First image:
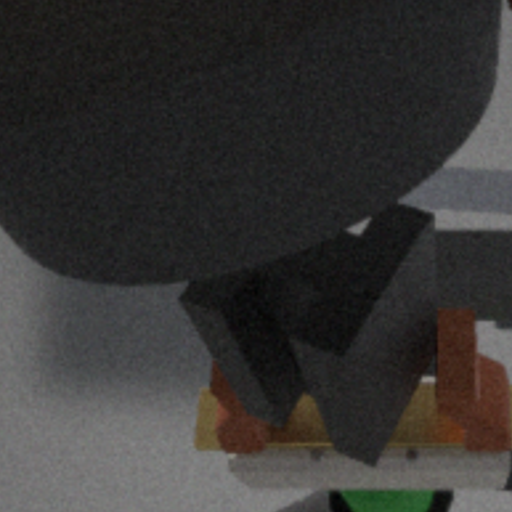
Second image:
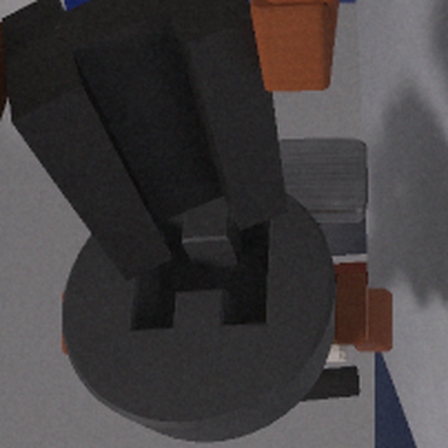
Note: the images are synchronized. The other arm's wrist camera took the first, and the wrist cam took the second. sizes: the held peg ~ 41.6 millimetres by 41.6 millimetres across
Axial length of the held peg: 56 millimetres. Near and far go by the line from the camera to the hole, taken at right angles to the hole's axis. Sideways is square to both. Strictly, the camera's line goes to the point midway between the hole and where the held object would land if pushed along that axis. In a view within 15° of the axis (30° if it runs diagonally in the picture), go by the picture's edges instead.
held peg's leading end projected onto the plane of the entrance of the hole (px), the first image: (261, 110)
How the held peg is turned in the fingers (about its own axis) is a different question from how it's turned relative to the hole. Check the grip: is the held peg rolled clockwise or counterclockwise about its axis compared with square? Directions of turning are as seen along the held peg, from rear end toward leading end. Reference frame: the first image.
counterclockwise
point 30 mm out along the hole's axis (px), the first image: (279, 212)
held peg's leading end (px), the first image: (305, 251)
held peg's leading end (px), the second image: (181, 186)
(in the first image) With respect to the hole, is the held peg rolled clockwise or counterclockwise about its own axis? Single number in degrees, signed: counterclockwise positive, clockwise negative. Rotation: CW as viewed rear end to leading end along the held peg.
24
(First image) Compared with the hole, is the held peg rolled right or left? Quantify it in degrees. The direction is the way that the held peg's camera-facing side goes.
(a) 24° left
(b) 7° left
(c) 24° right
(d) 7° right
a
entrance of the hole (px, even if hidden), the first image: (243, 103)
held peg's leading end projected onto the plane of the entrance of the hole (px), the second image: (214, 256)
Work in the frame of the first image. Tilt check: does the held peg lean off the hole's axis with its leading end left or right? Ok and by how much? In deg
right, 1°
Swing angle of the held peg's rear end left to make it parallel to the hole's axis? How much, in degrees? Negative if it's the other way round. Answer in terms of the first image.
-1
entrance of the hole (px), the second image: (202, 263)
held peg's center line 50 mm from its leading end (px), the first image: (339, 368)
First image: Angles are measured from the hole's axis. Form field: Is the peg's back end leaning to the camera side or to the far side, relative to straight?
The back end leans 4° to the camera side.
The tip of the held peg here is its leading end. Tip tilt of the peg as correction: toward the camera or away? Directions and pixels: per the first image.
As correction, the tip should be tilted 4° toward the camera.
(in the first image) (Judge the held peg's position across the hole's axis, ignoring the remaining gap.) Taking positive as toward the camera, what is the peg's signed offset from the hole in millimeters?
+3.7 mm
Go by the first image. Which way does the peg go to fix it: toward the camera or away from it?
Away from the camera, 3.7 mm.
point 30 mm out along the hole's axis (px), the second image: (177, 216)
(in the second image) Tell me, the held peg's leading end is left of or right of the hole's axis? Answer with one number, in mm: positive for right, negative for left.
4.5
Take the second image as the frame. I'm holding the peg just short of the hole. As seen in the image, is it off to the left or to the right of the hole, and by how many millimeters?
To the right, 4.5 mm
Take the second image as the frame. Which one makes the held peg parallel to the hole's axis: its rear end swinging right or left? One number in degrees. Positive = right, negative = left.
-2
